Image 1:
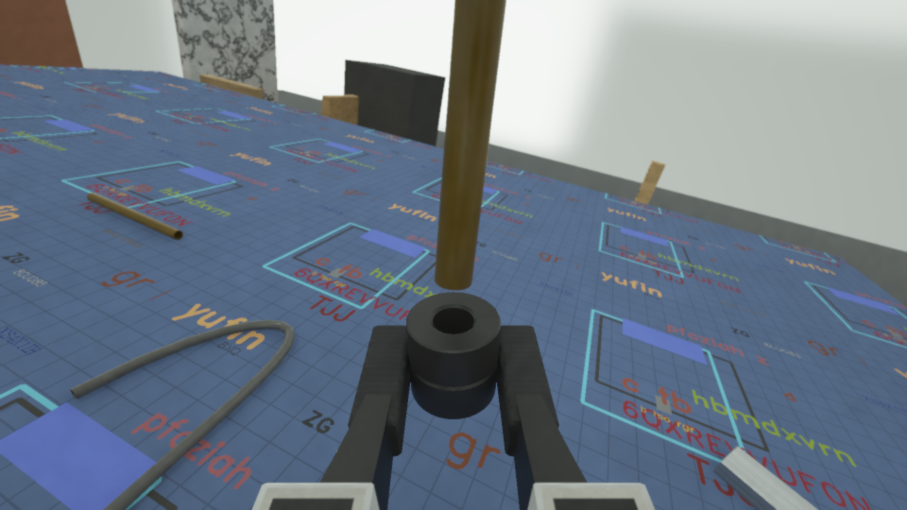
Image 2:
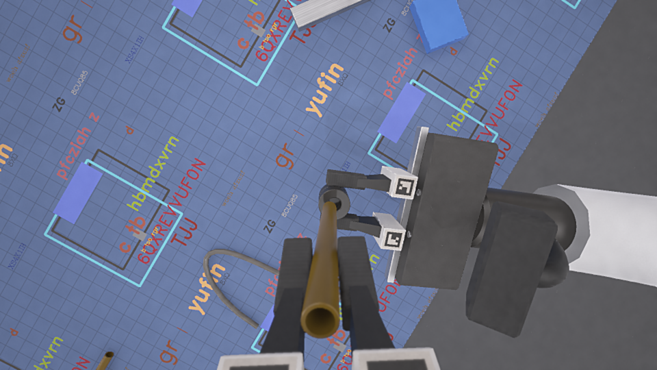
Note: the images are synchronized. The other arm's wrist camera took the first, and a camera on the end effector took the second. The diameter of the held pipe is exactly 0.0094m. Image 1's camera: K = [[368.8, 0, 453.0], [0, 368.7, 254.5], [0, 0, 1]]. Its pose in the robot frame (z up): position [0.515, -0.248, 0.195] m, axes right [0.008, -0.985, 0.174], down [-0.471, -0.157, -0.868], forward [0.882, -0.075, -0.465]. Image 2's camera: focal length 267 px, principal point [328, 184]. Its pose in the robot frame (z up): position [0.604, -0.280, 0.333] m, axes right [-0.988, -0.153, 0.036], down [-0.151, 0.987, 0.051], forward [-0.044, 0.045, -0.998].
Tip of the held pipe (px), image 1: [453, 280]
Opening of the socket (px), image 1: [453, 318]
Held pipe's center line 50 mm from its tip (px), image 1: [475, 50]
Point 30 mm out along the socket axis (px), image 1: [453, 205]
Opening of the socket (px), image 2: [334, 205]
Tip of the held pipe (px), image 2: [329, 208]
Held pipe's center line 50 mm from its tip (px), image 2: [327, 229]
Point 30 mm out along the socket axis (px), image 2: [336, 219]
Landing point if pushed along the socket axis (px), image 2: [329, 204]
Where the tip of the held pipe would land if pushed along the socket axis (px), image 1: [453, 308]
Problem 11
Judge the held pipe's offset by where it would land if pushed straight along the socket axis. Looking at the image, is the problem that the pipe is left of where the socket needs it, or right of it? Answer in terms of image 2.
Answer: It's left of it.
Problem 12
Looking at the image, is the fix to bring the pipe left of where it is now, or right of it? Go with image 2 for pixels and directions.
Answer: The fix is to bring it right.
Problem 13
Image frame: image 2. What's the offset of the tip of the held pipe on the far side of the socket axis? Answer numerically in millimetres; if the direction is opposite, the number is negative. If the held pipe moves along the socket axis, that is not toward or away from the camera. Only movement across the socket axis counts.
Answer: -1
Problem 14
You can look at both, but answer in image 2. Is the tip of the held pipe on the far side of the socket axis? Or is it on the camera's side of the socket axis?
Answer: Camera's side
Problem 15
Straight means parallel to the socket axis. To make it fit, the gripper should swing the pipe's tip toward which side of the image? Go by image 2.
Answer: Left
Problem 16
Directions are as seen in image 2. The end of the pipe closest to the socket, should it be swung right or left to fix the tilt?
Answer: It should be swung left.
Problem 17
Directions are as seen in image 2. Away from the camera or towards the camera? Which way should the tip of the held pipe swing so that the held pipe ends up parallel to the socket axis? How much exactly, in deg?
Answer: Towards, 5.6°
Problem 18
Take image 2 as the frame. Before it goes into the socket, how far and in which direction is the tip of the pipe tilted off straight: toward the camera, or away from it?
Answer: 5.6° away from the camera
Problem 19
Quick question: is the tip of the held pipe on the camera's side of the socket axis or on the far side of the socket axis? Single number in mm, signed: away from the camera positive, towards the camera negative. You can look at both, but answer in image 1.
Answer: 4
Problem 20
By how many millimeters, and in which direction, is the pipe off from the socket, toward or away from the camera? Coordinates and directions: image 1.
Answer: 4 mm away from the camera
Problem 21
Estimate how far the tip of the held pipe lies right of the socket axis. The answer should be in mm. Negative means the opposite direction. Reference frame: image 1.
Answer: 0
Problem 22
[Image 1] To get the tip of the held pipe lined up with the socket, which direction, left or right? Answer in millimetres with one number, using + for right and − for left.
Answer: 0
